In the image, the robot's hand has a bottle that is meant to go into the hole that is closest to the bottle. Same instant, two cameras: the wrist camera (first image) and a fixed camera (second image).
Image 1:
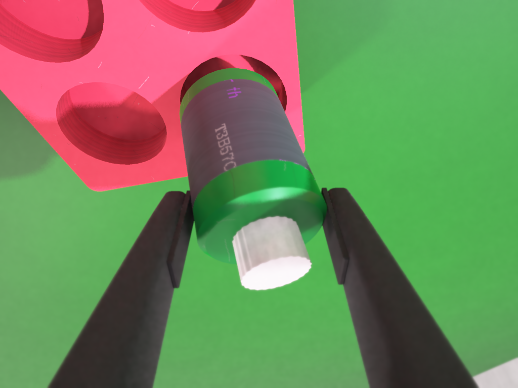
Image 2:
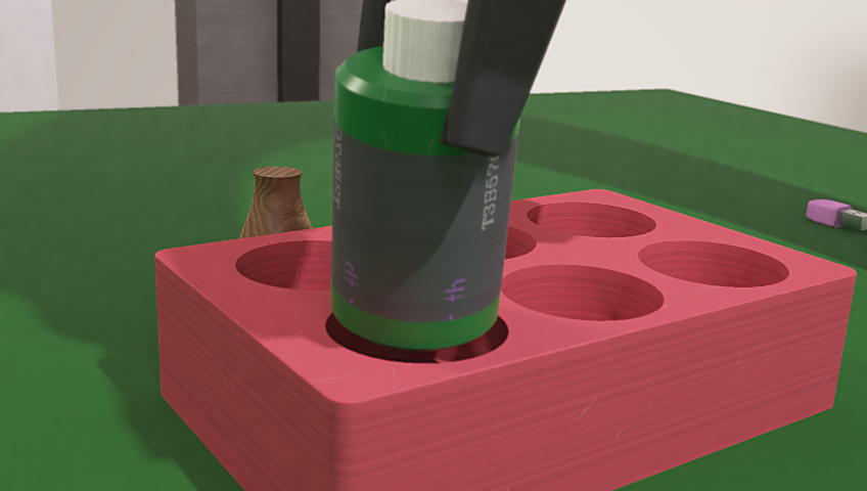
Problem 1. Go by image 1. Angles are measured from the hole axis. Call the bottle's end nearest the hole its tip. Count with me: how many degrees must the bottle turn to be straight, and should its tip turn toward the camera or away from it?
2 degrees, away from the camera.
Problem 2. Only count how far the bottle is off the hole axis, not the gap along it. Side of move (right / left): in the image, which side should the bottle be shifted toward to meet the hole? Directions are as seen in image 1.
Right
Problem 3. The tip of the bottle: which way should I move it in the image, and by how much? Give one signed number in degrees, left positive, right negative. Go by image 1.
-9°
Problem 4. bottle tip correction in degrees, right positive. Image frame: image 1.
9
